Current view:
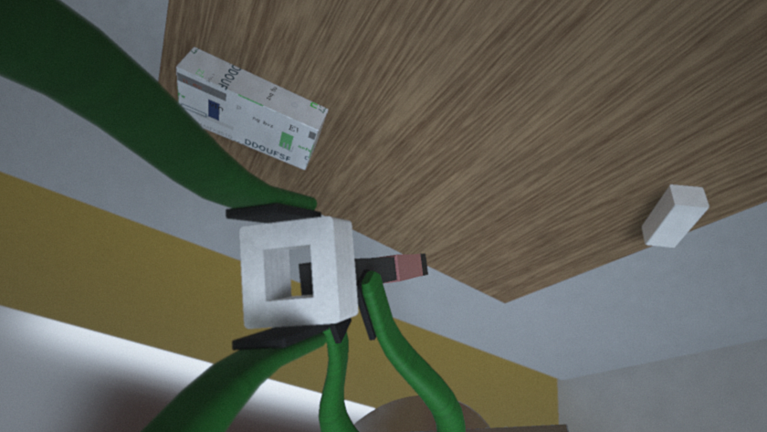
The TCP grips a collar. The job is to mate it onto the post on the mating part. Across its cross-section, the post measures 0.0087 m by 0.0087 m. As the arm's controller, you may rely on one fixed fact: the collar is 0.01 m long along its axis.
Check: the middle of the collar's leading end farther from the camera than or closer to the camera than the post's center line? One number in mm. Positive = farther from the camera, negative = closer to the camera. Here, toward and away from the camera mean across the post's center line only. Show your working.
Leading end at (311, 271), post at (314, 279)
Gap along the axis ≈ 2.6 mm
Pushed straight on, it lands at (316, 270)
Its miss has a component of 2.8 px closer to the camera
Scale that way ≈ 3.76 px/mm
Offset = 2.8 / 3.76 = 0.7 mm
Answer: -0.7
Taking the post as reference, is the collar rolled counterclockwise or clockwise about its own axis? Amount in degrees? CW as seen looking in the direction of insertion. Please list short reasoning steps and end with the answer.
Across its leading end, its midline runs from (308, 224) to (314, 318)
Matched to the post, that would run from (307, 224) to (316, 318)
So it's rolled about 2° clockwise
Answer: Clockwise, 2°
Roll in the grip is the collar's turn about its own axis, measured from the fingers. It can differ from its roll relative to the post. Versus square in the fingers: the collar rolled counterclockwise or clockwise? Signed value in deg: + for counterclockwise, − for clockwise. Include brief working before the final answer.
Across its leading end, its midline runs from (308, 224) to (314, 318)
Square in the fingers, that would run from (308, 224) to (314, 318)
So it's rolled about 0°
Answer: 0
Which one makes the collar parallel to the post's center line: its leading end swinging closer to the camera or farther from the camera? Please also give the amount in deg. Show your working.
Leading end at (311, 271)
10 mm back along its center line: (288, 273)
If it were straight, that would be at (288, 273)
The difference has a component of 0.0 px closer to the camera
At about 4.23 px/mm, that's 0.0 / 4.23 = 0.0 mm
Its rear end leans asin(0.0 / 10) = 0° that way
Answer: 0°
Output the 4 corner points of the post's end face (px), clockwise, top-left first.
(299, 265), (327, 262), (330, 292), (302, 296)
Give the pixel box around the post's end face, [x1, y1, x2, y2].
[299, 262, 330, 296]
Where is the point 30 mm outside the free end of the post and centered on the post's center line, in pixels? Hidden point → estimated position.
(230, 290)
